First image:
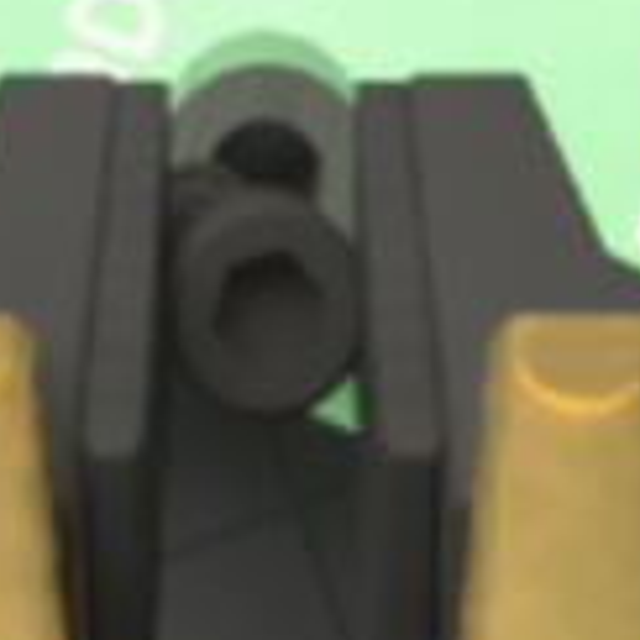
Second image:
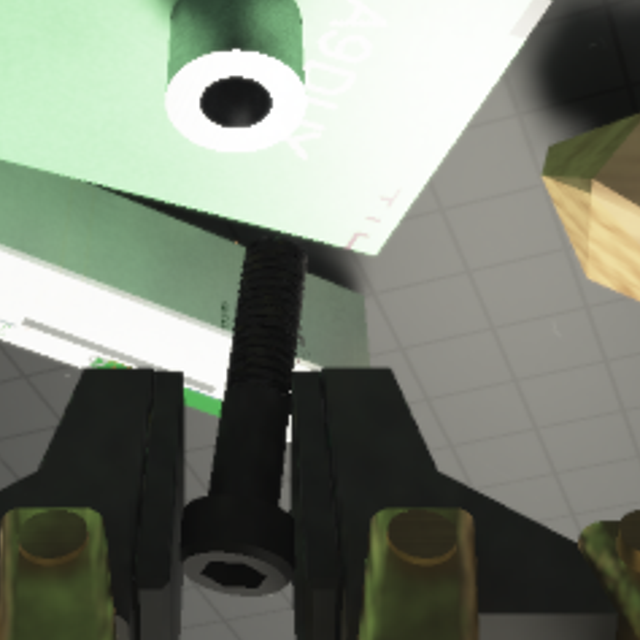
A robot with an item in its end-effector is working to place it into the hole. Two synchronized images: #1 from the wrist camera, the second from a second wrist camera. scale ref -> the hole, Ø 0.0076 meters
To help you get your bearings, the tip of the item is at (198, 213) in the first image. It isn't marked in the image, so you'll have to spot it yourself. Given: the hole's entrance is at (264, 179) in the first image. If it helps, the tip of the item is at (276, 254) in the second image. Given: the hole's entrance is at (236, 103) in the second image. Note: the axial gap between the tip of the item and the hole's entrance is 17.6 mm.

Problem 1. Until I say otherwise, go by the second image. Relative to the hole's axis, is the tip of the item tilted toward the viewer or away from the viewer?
toward

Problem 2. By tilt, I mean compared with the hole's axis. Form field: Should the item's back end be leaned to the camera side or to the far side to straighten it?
The back end should be leaned 6° to the camera side.

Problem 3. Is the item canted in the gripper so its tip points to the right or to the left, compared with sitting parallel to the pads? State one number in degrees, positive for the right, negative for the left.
8

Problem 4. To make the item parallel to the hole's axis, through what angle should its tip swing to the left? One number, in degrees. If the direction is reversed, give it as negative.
8

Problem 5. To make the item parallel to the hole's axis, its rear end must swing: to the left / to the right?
right

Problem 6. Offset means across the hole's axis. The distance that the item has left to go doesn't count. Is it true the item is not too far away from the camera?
No

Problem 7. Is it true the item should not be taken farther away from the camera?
Yes

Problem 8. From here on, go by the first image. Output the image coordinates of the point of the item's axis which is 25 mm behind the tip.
(257, 295)

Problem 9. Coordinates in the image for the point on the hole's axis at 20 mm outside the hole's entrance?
(265, 266)

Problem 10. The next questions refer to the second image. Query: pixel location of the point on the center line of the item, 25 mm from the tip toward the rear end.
(240, 524)

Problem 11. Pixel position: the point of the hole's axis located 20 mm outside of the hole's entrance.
(235, 260)

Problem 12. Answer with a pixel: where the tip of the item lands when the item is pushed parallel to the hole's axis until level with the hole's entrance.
(272, 118)

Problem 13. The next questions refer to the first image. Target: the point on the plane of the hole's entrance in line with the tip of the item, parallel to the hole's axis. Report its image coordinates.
(206, 143)

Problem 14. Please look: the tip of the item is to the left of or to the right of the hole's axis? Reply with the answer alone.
left
